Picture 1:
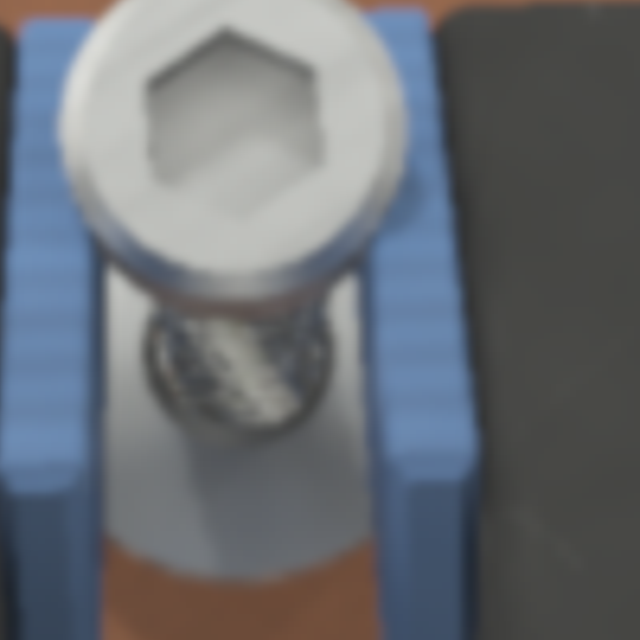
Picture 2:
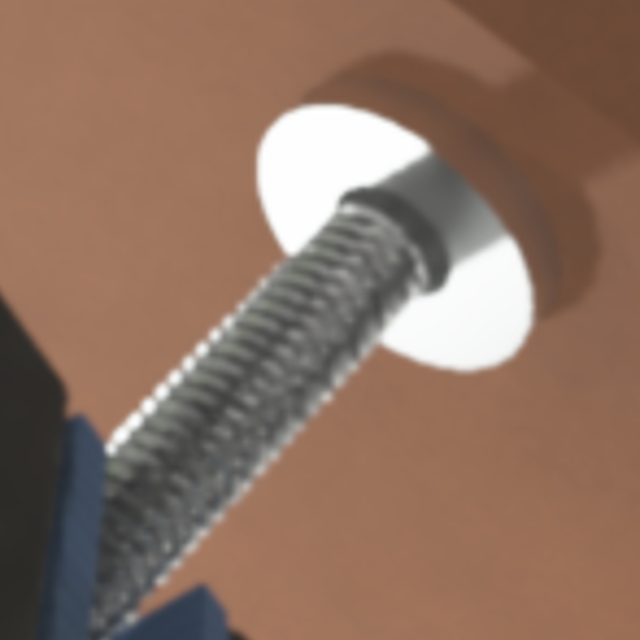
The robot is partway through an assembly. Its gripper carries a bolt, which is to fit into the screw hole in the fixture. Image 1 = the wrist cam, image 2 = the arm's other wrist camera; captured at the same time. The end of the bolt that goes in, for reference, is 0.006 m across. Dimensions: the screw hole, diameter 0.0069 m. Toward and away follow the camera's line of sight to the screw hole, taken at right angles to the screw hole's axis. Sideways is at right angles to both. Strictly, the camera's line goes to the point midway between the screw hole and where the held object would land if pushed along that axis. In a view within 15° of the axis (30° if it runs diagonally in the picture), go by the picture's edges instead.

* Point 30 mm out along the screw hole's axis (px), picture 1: (232, 170)
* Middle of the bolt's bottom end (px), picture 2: (377, 251)

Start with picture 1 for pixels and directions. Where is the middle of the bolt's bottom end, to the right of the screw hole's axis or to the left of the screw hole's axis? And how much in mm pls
0 mm
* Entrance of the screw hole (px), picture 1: (238, 350)
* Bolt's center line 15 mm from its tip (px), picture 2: (185, 458)
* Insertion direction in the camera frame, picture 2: [0.59, -0.60, 0.55]
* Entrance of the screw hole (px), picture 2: (392, 241)
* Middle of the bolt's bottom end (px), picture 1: (243, 344)

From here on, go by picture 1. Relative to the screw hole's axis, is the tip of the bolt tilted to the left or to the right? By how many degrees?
0 degrees
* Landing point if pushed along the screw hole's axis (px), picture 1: (243, 349)
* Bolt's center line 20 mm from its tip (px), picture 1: (238, 231)
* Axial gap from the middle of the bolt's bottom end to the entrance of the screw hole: 1 mm
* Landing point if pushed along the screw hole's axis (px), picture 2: (390, 238)
